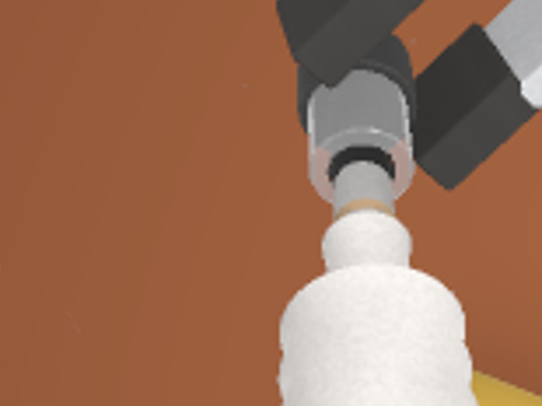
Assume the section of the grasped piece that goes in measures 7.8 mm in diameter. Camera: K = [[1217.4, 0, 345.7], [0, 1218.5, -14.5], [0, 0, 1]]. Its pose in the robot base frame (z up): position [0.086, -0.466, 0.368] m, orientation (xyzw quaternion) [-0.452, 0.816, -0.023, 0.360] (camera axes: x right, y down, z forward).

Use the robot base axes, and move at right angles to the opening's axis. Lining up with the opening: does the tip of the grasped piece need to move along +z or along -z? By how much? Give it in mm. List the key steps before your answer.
Move right ≈ 0.0 mm, along [-0.28, -0.79, -0.54]
Move farther from the camera ≈ -1.3 mm, along [-0.32, 0.61, -0.73]
z: 0.0 × -0.54 + -1.3 × -0.73 = 0.9 mm
Answer: 0.9 mm +z
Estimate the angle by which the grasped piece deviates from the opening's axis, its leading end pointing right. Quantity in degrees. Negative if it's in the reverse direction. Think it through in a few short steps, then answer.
Leading end at (362, 180)
30 mm back along its center line: (374, 354)
If it were straight, that would be at (374, 354)
The difference has a component of 0.0 px left
At about 8.88 px/mm, that's 0.0 / 8.88 = 0.0 mm
Its back end leans asin(0.0 / 30) = 0° that way
Answer: 0
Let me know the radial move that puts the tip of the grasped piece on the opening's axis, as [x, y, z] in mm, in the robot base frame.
[0.4, -0.8, 0.9]
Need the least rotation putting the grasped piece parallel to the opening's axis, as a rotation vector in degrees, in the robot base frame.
[0, 0, 0]
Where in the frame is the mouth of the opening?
(361, 171)
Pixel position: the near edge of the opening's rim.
(360, 147)
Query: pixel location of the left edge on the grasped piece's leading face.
(337, 182)
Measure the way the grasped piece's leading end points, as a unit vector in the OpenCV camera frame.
[-0.03, -0.51, 0.86]
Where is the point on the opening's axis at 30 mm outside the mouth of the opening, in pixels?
(373, 343)
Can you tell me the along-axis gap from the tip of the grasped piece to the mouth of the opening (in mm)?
0.3
